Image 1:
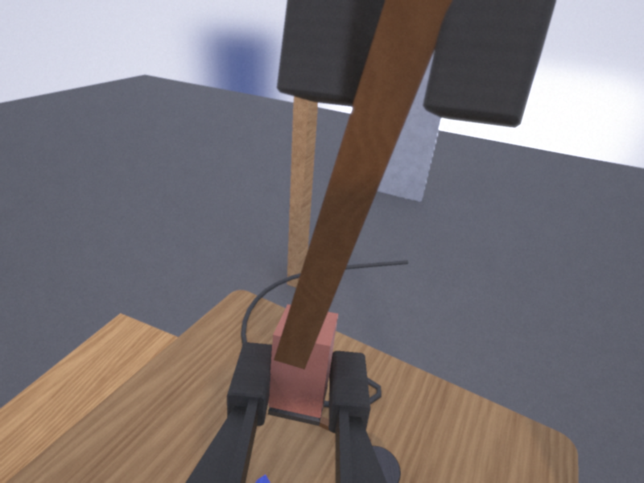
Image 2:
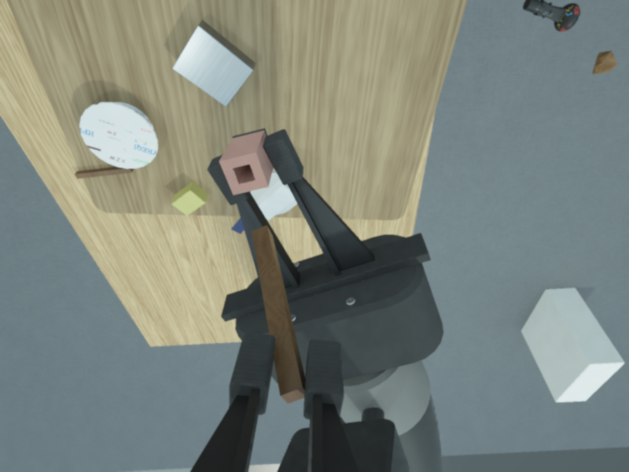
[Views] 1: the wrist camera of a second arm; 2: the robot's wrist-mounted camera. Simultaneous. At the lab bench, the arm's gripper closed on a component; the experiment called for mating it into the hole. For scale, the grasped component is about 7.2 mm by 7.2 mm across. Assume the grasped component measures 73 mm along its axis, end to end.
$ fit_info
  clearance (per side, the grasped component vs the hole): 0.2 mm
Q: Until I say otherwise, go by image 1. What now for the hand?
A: Swing the component's rear end 9 deg left and 15 deg away from the camera, pivoting on its tip. Turn it 3 deg clockwise, as seen from its rear end. Shift the component 3.0 mm right and 24.5 mm away from the camera. Then guide it straight in.
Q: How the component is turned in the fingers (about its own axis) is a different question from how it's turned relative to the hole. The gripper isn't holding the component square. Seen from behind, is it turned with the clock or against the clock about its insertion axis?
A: It's turned against the clock.
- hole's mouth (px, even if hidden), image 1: [307, 323]
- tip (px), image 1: [292, 351]
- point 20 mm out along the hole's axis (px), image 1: [313, 263]
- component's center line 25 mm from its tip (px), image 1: [320, 274]
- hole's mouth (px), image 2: [244, 174]
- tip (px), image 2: [262, 233]
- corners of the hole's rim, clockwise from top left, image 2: [232, 168], [249, 164], [255, 180], [239, 184]
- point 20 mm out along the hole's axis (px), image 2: [235, 197]
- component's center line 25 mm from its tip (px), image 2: [271, 276]
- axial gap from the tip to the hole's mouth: 9.4 mm
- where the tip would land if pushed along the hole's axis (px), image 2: [264, 222]
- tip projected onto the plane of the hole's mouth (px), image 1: [289, 383]
